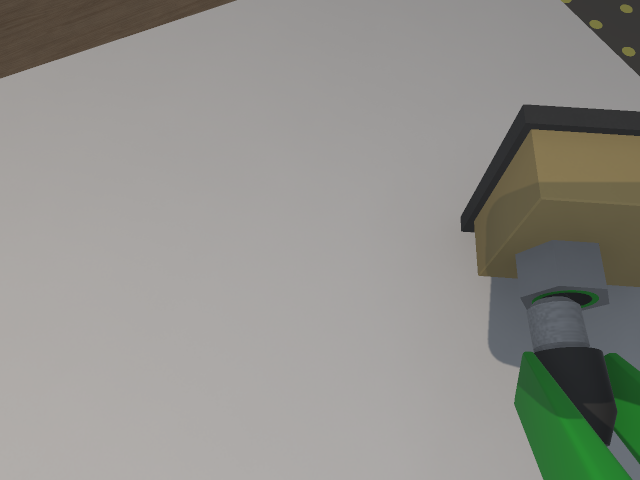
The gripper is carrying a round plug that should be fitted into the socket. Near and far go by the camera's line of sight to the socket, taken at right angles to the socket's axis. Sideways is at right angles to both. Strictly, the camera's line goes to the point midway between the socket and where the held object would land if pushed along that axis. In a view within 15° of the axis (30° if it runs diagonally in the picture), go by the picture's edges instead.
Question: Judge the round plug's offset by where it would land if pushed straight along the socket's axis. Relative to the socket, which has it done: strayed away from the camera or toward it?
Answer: toward
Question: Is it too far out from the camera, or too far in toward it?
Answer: Too far in toward the camera, 5 mm.
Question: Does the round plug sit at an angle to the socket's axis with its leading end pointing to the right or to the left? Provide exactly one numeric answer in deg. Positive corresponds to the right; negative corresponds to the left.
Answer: -3
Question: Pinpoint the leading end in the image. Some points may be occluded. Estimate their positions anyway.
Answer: [551, 302]
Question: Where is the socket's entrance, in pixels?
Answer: [564, 300]
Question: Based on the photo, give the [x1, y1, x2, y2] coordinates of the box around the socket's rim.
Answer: [537, 292, 592, 308]
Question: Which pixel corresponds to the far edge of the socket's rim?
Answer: [565, 308]
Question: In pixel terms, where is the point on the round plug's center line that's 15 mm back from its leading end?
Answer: [563, 360]
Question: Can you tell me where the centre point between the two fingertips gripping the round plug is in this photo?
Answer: [562, 376]
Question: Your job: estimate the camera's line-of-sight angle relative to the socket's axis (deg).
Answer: 71
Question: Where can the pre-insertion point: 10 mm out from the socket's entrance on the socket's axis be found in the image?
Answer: [570, 337]
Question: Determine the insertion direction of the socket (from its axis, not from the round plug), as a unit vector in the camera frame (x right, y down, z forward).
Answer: [0.07, -0.90, 0.43]
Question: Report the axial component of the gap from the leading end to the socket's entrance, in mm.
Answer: 2
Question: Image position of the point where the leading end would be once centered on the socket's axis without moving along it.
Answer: [565, 308]
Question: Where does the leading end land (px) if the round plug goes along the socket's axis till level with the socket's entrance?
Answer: [550, 295]
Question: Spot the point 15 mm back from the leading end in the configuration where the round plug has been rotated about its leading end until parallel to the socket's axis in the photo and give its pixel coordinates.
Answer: [559, 360]
